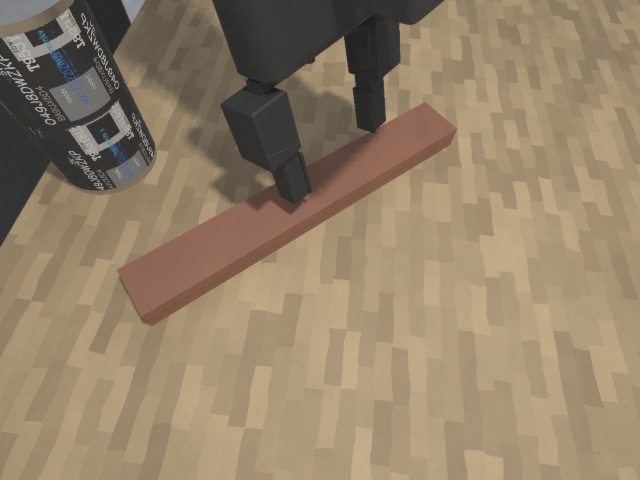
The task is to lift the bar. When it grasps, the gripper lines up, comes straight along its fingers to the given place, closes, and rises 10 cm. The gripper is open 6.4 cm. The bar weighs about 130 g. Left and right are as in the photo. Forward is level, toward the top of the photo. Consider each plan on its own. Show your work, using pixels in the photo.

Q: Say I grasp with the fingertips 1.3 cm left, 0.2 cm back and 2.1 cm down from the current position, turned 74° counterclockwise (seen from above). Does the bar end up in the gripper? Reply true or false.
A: Open fingertips: [291, 150] and [342, 211]
Their height above the table: 1.0 cm
Way in: clear.
The fingers overlap it by 1.0 cm from their tips.
Width at the pads: 3.5 cm
Once gripped, the pads press on it head-on.
Weight: about 130 g
Center of mass: [307, 198]
The pads can hold that.
Answer: true

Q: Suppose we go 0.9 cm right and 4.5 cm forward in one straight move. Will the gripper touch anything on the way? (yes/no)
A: Path of the gripper's tip: [336, 157] to [348, 109]
Height above the table: 3.0 cm to 3.0 cm
Nothing is in the way.
Answer: no

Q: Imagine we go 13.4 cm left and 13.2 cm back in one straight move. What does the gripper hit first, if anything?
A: Path of the gripper's tip: [336, 157] to [66, 361]
Height above the table: 3.0 cm to 3.0 cm
Nothing is in the way.
Answer: Nothing

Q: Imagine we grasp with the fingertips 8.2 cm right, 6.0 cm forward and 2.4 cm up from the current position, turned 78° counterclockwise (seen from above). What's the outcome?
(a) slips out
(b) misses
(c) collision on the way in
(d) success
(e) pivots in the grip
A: Open fingertips: [423, 44] and [492, 94]
Their height above the table: 5.4 cm
Way in: clear.
Between the pads: nothing. They close 13.7 cm to the side of it.
Answer: b

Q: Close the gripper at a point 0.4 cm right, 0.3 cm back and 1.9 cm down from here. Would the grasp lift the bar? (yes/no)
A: Open fingertips: [310, 209] and [368, 154]
Their height above the table: 1.1 cm
Way in: a finger hits the bar at [359, 142].
Answer: no
